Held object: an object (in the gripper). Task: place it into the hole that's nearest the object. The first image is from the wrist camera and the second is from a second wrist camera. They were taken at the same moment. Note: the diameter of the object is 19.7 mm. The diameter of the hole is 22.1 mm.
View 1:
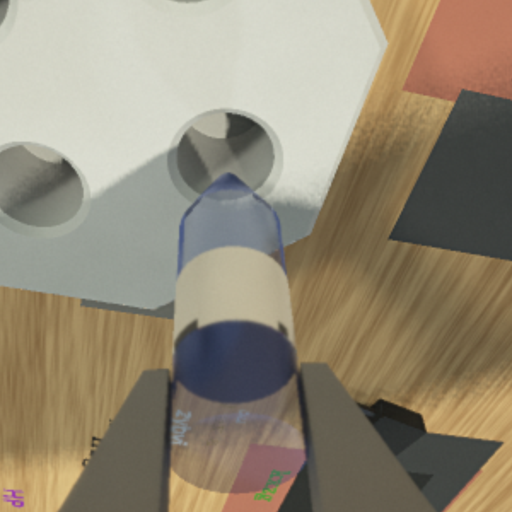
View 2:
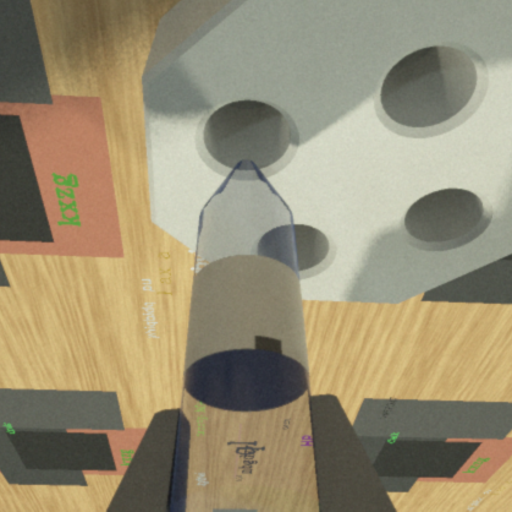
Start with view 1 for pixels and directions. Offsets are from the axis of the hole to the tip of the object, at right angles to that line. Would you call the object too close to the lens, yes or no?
Yes
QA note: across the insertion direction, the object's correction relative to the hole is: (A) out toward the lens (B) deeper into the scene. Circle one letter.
B
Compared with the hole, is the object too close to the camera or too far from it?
Too close
